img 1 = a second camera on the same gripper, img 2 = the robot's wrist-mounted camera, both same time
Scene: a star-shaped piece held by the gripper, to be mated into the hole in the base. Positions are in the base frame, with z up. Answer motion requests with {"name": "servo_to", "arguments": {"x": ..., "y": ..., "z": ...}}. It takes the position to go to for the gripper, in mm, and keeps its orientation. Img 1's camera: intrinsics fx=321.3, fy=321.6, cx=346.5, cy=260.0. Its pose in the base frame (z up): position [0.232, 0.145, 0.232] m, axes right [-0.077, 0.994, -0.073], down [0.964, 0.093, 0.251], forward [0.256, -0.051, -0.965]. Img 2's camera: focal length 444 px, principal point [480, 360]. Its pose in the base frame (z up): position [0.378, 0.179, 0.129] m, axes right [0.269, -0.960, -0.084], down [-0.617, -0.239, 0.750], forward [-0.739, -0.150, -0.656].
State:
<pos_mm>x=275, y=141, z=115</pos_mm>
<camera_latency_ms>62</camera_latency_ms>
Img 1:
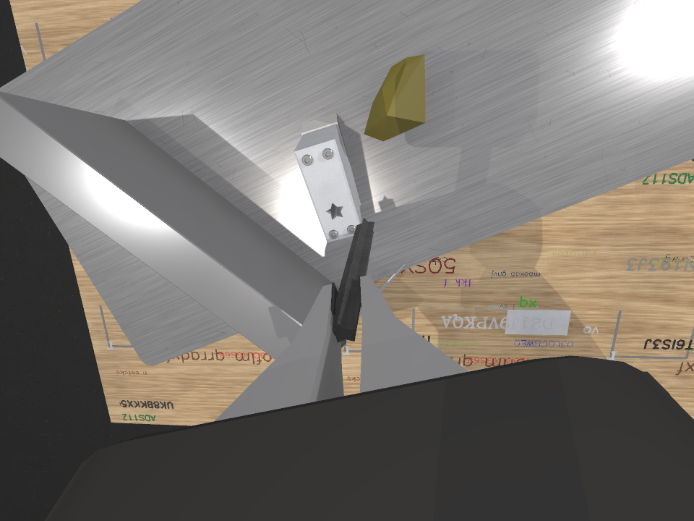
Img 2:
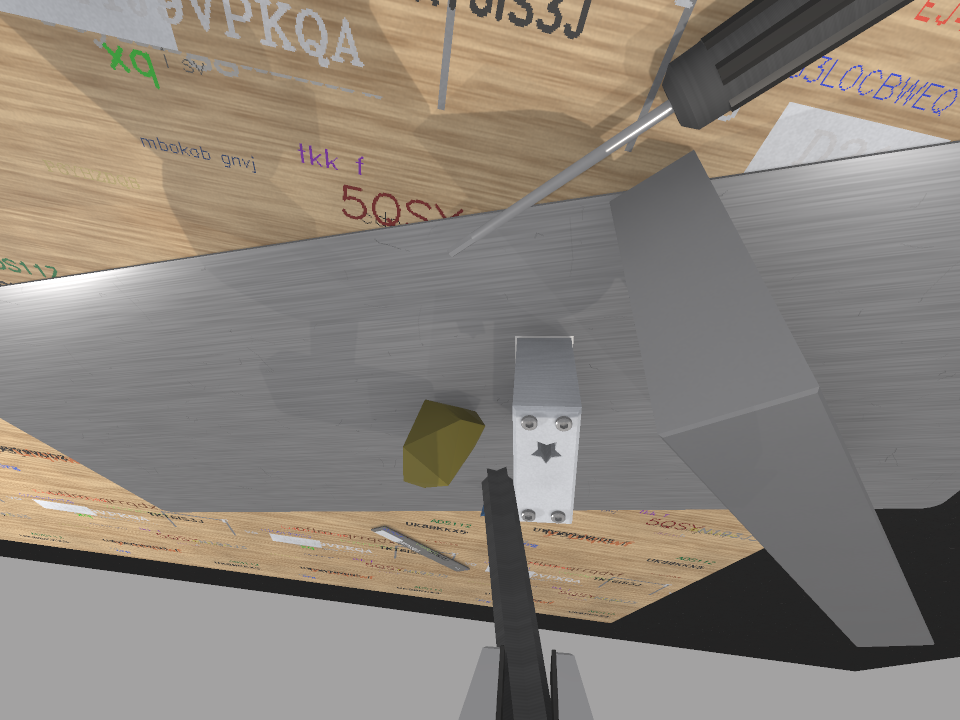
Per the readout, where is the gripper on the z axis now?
115 mm

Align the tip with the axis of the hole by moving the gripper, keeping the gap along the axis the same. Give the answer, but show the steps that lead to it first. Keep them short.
Now at x=275, y=141, z=115
Move by x=1, y=-16, z=2
x: 275 + 1 = 276
y: 141 - 16 = 125
z: 115 + 2 = 117
Answer: {"name": "servo_to", "arguments": {"x": 276, "y": 125, "z": 117}}
